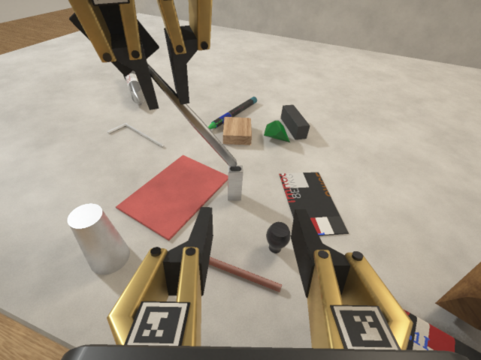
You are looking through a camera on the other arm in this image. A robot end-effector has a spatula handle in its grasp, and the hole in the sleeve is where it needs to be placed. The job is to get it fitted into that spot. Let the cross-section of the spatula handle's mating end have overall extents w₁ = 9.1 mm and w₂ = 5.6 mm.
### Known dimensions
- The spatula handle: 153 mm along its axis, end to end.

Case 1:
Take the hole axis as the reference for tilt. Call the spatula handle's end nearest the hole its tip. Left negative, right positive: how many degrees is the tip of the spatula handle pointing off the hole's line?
34°
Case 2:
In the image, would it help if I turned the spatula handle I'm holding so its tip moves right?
No
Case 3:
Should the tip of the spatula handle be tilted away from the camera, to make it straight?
No
